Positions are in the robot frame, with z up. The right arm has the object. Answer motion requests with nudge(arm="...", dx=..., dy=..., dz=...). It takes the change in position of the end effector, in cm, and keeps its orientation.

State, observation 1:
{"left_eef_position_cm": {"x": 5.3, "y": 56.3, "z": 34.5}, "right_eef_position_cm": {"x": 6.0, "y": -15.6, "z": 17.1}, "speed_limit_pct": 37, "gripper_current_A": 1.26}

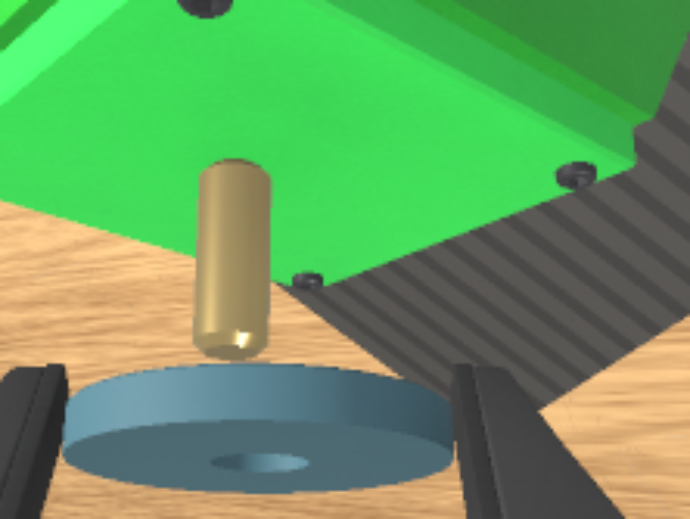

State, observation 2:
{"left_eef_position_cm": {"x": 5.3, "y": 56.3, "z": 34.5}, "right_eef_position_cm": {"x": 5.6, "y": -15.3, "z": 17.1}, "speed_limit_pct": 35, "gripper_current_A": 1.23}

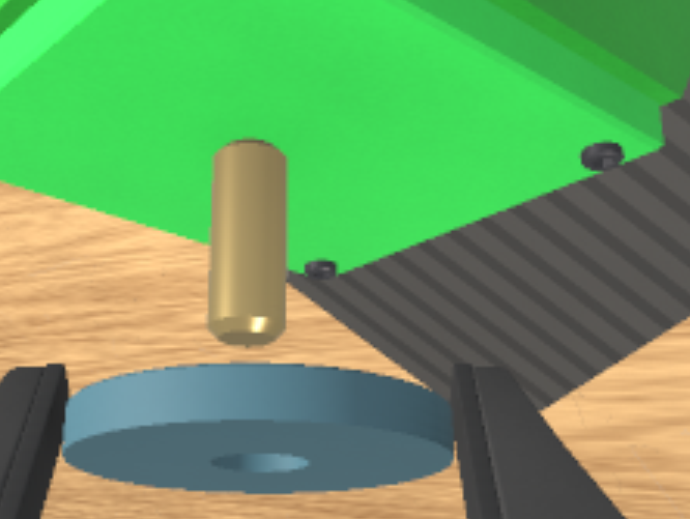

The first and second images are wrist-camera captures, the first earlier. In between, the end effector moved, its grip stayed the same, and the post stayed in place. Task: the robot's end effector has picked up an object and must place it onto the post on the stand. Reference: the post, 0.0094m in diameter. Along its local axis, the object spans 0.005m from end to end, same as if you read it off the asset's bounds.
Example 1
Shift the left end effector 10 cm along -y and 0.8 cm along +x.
nudge(arm="left", dx=0.8, dy=-10.0, dz=0.0)
